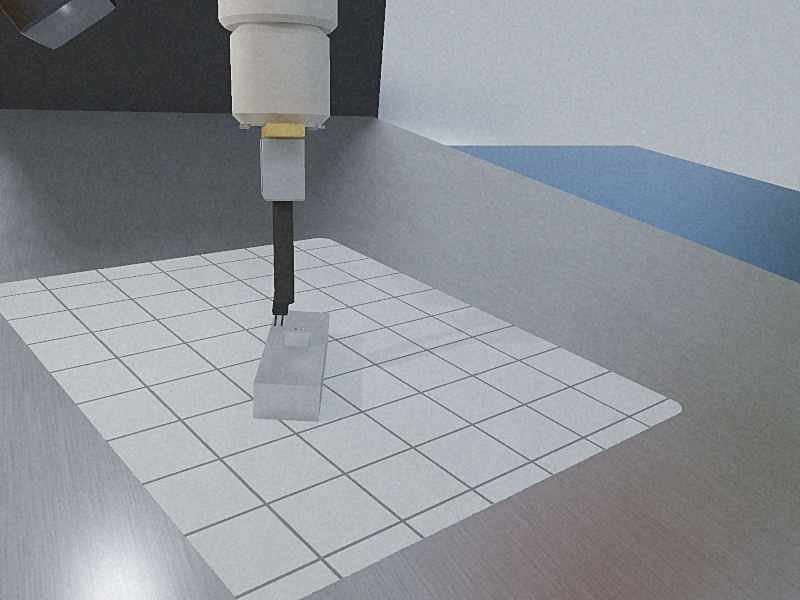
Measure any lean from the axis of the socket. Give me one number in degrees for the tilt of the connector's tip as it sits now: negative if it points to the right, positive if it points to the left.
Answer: +5°
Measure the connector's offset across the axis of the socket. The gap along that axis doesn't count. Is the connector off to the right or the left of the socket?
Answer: It's off to the left.
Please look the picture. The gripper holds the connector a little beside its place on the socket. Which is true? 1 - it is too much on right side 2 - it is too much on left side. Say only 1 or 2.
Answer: 2
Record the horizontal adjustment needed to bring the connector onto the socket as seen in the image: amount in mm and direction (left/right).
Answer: 11.0 mm right
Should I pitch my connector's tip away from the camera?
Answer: No.
